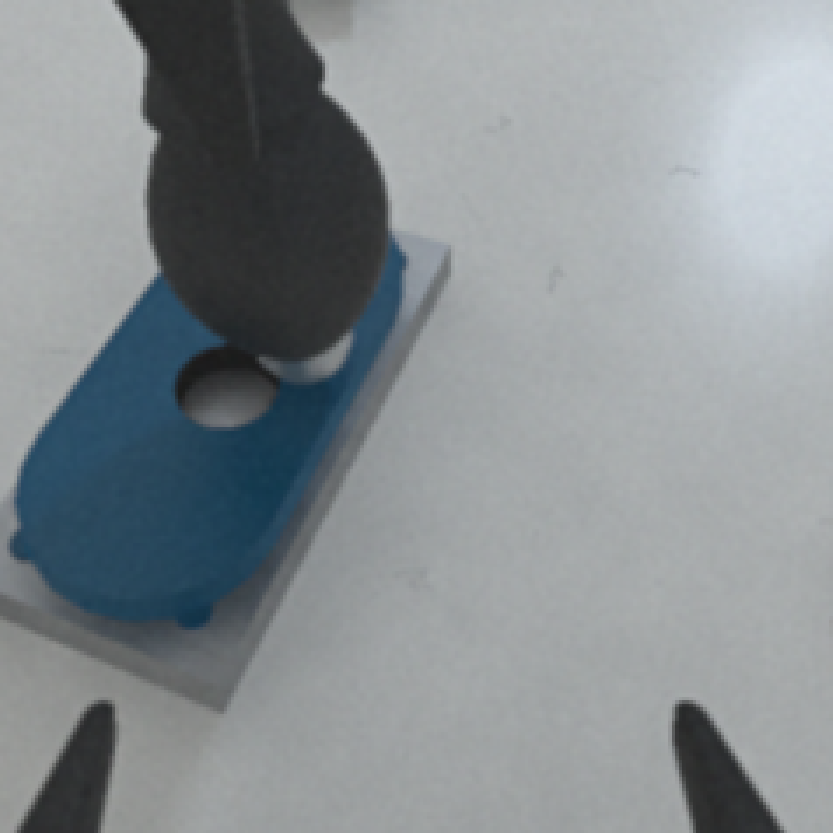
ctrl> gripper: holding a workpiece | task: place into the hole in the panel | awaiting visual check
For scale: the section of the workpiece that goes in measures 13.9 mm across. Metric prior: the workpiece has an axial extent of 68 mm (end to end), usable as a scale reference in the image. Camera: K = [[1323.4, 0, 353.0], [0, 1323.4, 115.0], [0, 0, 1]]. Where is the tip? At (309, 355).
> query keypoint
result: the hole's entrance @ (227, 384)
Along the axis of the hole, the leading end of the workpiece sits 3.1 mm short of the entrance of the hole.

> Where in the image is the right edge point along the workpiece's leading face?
(345, 346)
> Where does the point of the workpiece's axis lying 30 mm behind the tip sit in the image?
(263, 190)
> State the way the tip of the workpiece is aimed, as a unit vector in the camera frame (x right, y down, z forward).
[0.18, 0.80, 0.58]
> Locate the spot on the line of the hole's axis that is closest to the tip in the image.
(225, 369)
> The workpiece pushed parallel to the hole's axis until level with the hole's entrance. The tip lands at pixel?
(310, 369)
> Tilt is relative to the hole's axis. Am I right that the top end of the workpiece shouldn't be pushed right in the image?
No
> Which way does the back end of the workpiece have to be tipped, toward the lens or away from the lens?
Toward the lens
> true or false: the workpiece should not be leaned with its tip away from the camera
false
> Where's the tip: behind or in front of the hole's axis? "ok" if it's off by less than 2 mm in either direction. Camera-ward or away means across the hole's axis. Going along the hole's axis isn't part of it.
ok
